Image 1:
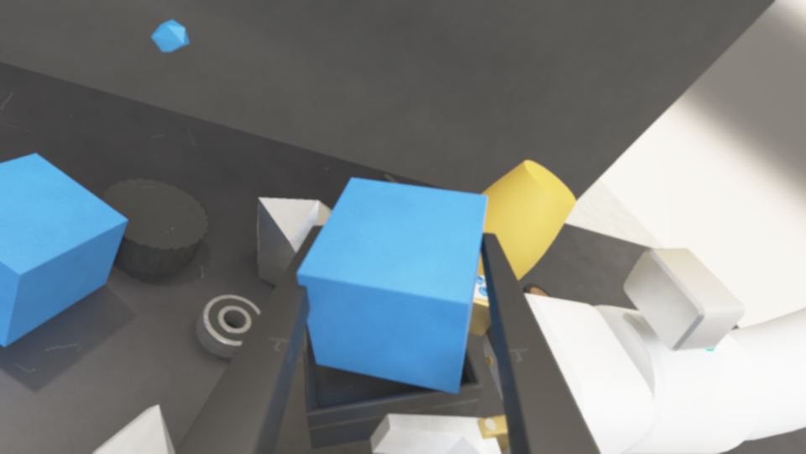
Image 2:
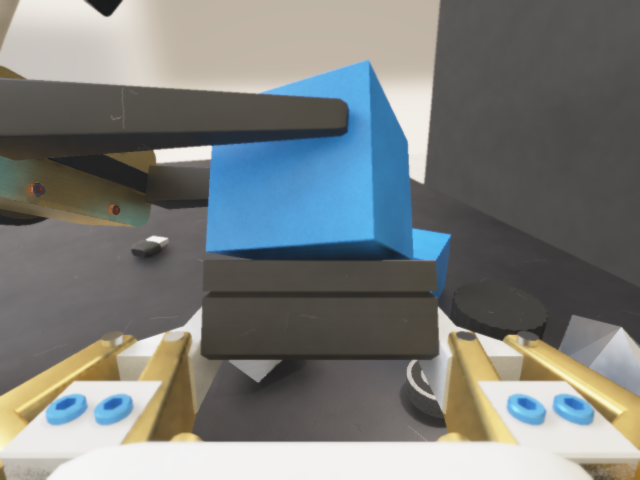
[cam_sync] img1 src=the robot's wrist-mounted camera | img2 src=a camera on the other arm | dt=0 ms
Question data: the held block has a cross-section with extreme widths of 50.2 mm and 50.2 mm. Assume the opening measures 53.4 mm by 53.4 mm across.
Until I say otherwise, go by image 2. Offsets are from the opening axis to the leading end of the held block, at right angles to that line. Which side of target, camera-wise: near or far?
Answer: Near.
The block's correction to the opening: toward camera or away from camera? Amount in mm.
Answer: Away from camera, 7.7 mm.
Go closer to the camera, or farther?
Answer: Farther.
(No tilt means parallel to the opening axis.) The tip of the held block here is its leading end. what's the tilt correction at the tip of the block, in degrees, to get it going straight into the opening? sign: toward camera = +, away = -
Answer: -3°
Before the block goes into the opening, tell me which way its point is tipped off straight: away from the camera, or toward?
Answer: Toward
